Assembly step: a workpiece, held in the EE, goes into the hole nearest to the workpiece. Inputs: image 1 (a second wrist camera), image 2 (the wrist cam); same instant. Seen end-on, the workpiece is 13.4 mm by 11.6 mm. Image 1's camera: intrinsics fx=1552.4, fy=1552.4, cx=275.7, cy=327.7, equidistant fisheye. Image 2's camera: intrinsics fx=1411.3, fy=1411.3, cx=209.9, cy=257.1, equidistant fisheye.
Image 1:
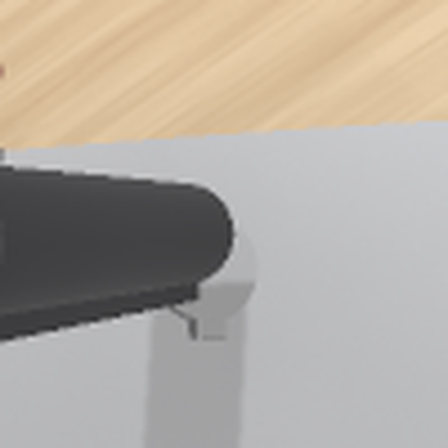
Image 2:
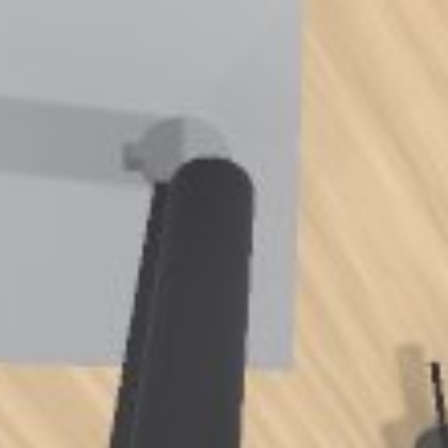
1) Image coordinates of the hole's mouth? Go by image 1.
[204, 268]
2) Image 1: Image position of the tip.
[184, 234]
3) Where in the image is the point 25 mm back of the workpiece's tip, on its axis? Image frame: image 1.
[123, 236]
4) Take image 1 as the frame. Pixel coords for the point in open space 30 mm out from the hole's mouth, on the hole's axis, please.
[136, 277]
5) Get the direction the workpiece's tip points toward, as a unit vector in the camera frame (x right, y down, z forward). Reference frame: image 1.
[0.18, -0.07, 0.98]
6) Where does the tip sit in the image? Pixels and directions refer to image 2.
[211, 194]
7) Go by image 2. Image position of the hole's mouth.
[184, 158]
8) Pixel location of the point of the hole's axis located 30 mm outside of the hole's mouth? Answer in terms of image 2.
[167, 279]
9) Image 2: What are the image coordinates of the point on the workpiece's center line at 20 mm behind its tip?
[202, 278]
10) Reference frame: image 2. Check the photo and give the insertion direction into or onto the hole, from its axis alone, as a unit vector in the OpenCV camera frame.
[0.05, -0.55, 0.84]
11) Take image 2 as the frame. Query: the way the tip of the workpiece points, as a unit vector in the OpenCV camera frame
[0.05, -0.55, 0.84]
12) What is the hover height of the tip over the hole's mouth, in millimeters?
9
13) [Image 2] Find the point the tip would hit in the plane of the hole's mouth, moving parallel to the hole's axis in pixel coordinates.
[215, 160]
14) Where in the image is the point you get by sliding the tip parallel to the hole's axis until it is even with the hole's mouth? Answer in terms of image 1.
[203, 233]
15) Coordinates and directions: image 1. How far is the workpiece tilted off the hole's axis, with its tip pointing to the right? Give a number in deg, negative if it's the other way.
0
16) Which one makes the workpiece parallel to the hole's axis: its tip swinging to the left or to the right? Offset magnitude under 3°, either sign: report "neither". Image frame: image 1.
neither
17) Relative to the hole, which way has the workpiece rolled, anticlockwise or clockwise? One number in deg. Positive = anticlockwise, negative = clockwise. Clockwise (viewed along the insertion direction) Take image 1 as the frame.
-2
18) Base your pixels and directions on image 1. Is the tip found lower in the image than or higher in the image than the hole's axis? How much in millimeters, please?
4 mm higher
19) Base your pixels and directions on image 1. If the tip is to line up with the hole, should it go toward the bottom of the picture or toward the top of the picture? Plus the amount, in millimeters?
4 mm down
